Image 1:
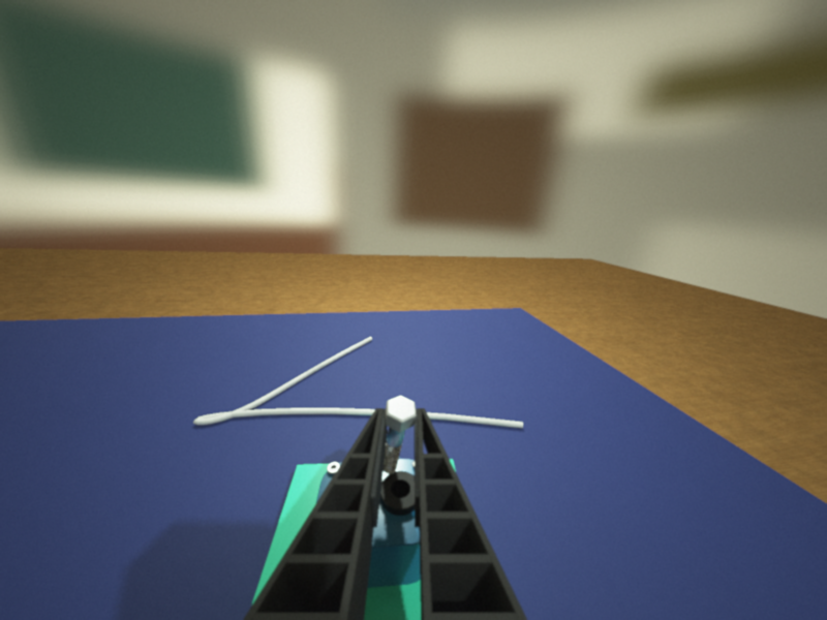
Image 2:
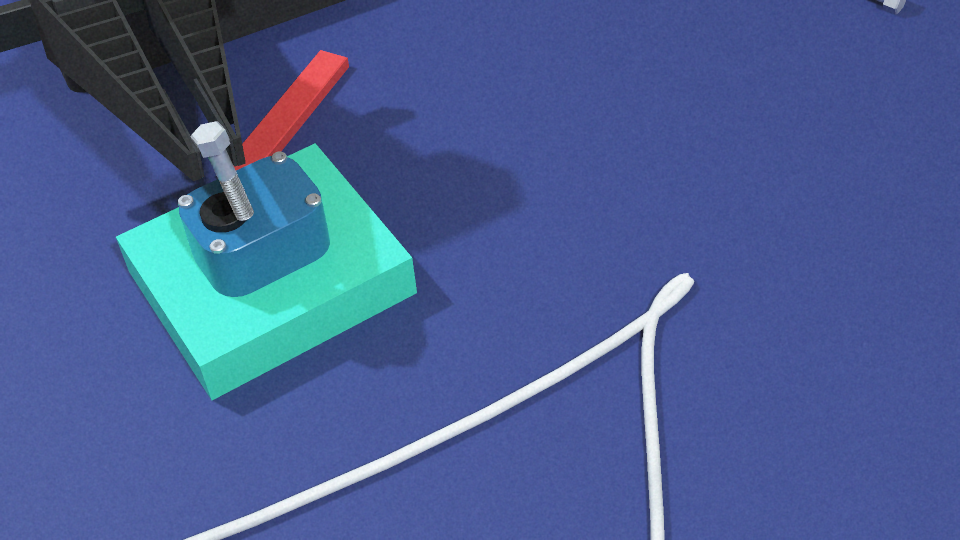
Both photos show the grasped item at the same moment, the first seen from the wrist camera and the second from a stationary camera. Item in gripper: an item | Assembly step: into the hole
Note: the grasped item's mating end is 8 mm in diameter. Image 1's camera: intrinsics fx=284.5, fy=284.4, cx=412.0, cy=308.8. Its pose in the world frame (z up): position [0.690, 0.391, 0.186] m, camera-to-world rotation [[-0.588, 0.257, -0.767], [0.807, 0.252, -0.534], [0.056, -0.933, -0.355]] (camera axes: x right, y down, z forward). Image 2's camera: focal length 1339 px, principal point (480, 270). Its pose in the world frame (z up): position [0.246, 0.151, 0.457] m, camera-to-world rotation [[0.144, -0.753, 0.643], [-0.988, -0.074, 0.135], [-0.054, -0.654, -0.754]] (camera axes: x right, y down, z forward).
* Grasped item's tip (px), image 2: (245, 214)
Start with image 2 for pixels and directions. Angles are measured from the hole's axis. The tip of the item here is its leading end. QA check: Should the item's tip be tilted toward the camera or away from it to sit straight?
The tip should be tilted 8° away from the camera.
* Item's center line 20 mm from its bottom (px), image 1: (394, 442)
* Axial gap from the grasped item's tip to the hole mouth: 1.8 mm
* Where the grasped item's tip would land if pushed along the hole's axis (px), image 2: (246, 217)
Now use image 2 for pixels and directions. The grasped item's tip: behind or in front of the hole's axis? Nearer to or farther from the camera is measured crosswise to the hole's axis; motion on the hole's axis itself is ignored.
In front
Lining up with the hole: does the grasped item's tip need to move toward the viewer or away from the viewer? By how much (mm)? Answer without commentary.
Away, 8.9 mm
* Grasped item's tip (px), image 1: (389, 466)
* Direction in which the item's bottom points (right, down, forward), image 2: [0.22, 0.70, 0.68]
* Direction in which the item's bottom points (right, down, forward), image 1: [-0.16, 0.86, 0.49]
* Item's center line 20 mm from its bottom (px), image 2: (228, 178)
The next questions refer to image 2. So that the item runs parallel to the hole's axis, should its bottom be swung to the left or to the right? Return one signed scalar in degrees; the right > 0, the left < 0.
-7
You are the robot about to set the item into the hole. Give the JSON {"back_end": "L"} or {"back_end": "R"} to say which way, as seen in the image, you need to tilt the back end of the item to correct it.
{"back_end": "R"}
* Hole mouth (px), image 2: (223, 208)
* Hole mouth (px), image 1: (400, 488)
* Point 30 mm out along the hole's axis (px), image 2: (208, 156)
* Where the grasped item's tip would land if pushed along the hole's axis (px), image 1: (389, 469)
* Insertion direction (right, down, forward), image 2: [0.05, 0.65, 0.75]
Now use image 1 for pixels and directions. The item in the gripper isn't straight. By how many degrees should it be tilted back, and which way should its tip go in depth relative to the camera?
9°, tip toward the camera
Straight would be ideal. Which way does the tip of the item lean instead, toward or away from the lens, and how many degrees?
Away from the lens, 9°
